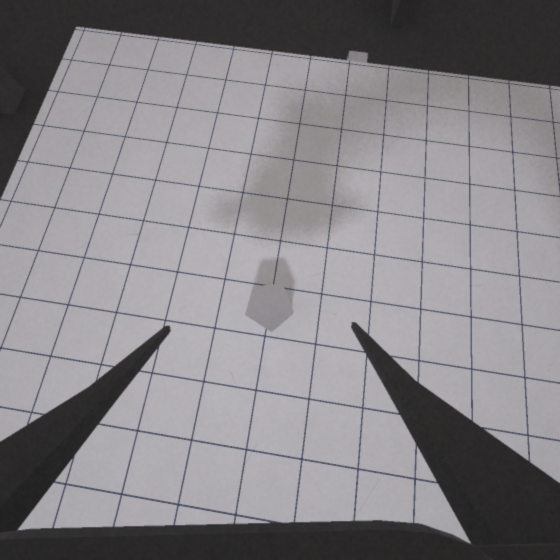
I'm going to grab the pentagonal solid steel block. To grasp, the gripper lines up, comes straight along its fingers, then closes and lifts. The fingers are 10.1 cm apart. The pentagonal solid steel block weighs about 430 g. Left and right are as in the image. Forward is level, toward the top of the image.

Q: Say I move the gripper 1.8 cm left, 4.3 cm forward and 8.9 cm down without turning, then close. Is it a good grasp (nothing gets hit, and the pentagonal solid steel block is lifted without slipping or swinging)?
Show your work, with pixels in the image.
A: Open fingertips: (196, 283) and (303, 281)
Their height above the table: 3.6 cm
Way in: clear.
The fingers overlap it by 1.1 cm from their tips.
They meet a corner or a slope.
That's too steep for friction to hold.
Answer: No.
